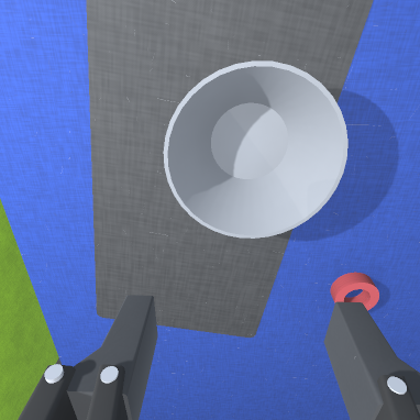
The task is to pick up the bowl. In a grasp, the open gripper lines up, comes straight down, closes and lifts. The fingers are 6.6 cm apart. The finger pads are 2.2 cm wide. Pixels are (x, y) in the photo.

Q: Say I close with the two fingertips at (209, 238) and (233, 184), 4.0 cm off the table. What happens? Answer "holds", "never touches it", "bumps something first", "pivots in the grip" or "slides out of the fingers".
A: pivots in the grip
